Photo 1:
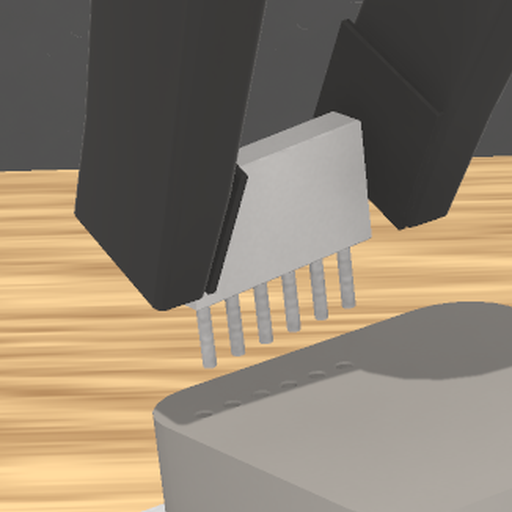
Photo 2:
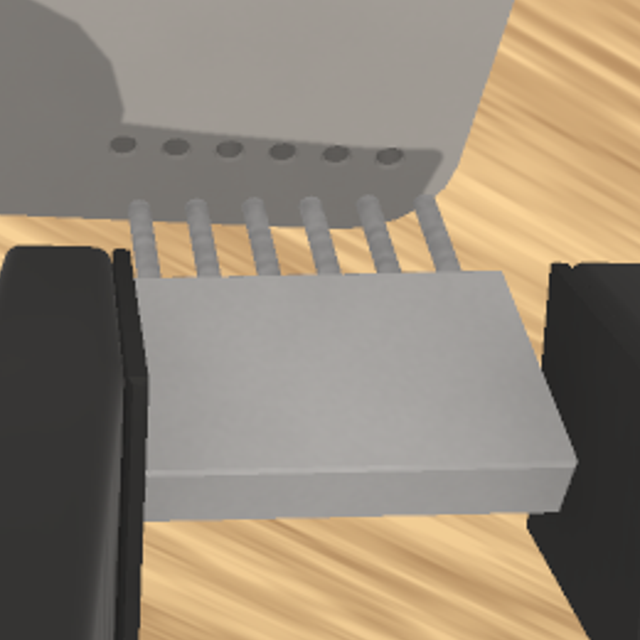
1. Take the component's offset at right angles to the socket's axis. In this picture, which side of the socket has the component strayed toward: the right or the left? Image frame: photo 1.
It has strayed toward the right.

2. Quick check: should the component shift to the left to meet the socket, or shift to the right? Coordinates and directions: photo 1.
It should shift to the left.

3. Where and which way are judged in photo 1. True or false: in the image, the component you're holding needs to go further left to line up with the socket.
True

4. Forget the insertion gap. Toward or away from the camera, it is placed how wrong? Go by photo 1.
Too much toward the camera

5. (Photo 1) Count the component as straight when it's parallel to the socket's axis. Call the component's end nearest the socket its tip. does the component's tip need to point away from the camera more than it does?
no
